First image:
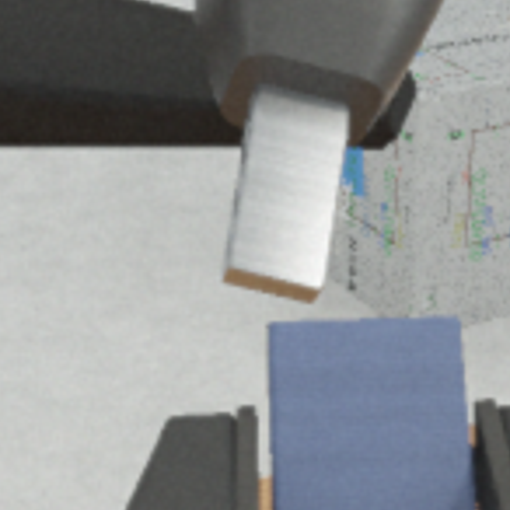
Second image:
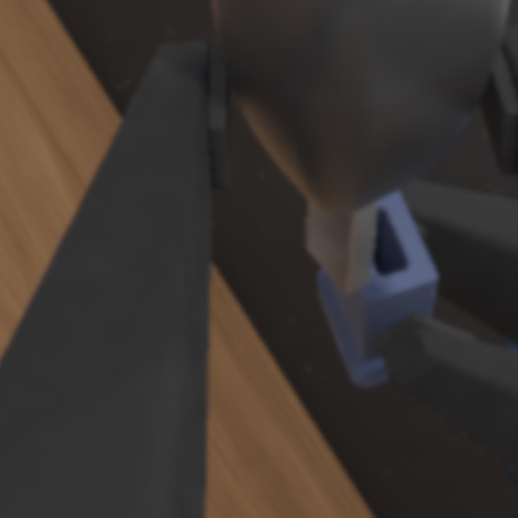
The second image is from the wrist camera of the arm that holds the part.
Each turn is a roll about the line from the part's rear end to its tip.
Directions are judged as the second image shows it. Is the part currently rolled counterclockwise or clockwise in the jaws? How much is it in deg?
Counterclockwise, 31 degrees

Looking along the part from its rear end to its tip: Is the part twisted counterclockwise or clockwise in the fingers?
Counterclockwise
